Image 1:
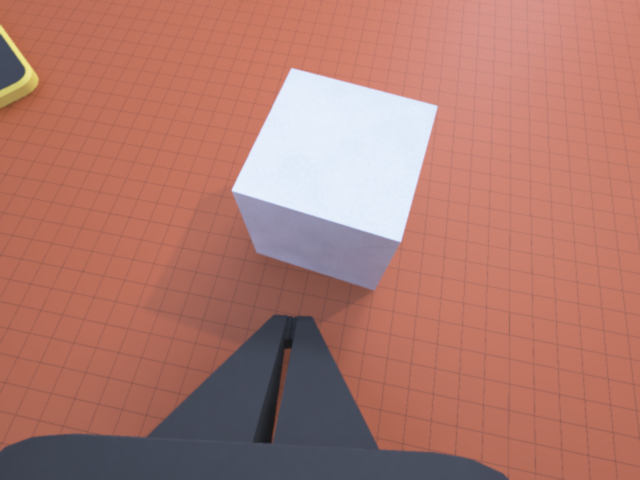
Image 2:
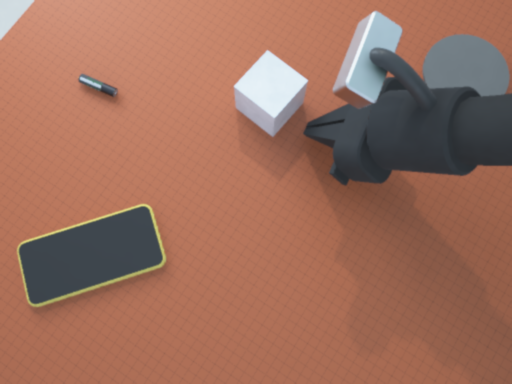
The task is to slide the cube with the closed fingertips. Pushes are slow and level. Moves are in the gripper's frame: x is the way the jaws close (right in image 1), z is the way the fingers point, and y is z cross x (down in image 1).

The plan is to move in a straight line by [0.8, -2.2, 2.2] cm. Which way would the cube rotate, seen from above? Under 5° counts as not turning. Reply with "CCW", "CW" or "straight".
straight

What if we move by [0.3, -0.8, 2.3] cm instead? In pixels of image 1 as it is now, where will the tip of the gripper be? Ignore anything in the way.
[304, 275]
